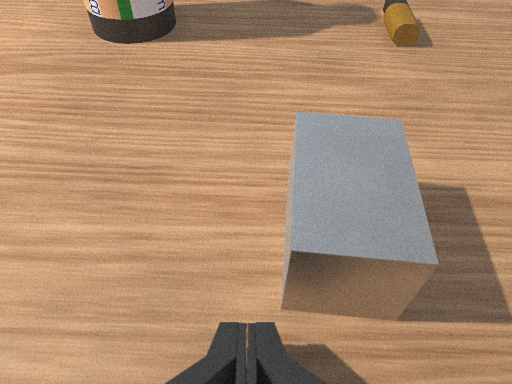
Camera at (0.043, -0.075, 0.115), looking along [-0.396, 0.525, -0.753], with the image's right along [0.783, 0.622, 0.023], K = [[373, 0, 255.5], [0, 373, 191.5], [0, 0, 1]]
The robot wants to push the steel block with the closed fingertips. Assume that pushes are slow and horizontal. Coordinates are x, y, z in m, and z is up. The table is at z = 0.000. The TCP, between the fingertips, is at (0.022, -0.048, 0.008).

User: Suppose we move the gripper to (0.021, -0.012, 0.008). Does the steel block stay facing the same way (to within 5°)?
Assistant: Yes

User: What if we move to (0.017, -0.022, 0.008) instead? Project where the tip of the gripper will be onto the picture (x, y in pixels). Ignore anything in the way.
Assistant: (287, 276)
